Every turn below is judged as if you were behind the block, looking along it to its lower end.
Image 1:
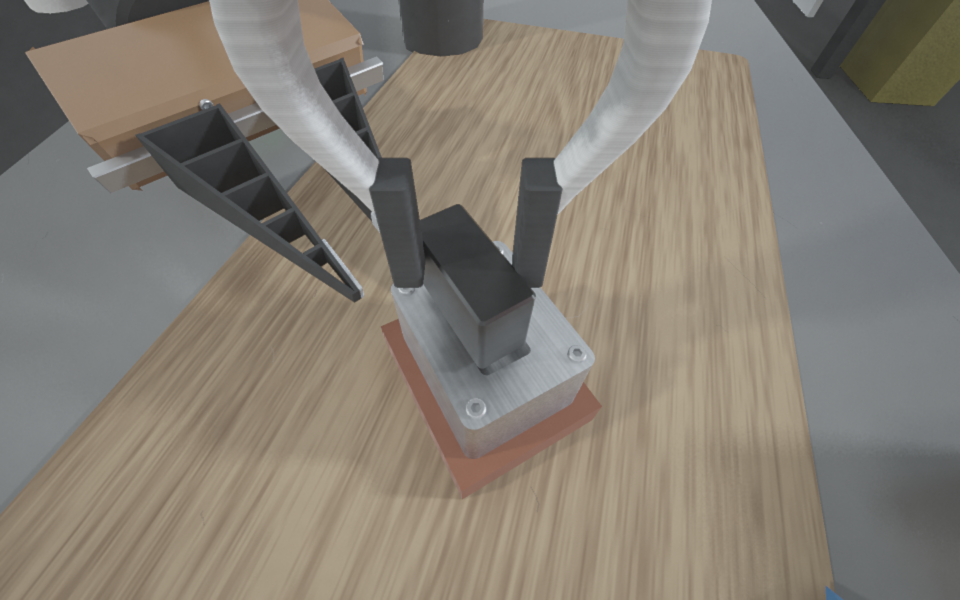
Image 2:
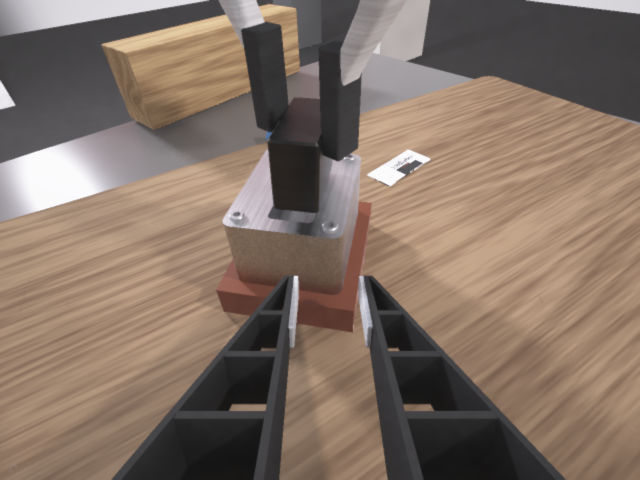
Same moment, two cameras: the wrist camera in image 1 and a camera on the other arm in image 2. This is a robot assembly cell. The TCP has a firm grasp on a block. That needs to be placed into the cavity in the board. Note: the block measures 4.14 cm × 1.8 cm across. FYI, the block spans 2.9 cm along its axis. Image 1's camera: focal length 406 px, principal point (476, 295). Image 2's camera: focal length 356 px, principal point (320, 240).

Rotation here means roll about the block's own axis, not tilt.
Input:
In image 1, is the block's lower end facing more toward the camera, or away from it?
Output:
away

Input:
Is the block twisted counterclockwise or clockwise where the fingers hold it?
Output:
counterclockwise

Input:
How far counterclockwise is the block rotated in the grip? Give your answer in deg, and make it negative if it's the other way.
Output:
+32
